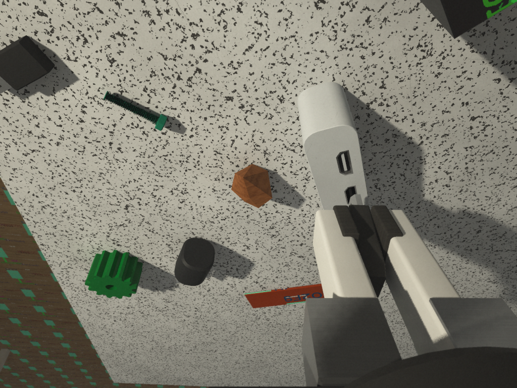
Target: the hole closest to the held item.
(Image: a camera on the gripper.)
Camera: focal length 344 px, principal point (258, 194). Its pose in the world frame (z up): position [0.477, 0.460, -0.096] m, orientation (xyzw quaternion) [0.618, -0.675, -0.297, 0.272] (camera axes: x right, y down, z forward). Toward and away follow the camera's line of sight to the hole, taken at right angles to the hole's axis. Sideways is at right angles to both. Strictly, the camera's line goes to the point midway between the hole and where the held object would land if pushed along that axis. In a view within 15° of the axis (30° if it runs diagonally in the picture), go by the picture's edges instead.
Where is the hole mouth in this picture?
(351, 196)

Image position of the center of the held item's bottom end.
(353, 204)

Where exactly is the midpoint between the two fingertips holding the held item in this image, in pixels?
(356, 226)

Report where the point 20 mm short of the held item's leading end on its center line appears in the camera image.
(359, 233)

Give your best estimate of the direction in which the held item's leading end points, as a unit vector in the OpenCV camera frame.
[0.06, -0.64, 0.76]

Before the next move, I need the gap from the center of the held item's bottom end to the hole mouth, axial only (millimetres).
7.2

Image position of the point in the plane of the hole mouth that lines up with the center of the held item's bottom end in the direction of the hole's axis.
(350, 194)

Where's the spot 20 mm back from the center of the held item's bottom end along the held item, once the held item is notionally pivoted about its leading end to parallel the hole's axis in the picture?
(361, 237)

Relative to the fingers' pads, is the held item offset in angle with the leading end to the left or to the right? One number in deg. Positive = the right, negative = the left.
3.4

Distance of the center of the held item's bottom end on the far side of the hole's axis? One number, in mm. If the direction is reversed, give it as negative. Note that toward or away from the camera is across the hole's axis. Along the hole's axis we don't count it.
-2.1

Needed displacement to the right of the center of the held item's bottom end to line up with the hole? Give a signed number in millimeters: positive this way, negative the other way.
0.2

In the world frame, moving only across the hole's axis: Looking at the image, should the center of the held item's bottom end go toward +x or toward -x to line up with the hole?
-x

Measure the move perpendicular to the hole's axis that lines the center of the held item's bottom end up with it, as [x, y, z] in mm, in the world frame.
[-2.0, -0.7, 0.0]

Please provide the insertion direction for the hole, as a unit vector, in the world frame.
[0.00, 0.00, -1.00]

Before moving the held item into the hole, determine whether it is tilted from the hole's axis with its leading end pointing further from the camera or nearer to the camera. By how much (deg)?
8.1° further

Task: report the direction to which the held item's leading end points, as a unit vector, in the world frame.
[-0.13, -0.05, -0.99]

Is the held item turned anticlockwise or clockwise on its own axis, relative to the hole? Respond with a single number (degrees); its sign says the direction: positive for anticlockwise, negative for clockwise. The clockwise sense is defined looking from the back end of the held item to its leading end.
-19.0

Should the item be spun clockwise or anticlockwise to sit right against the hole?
anticlockwise
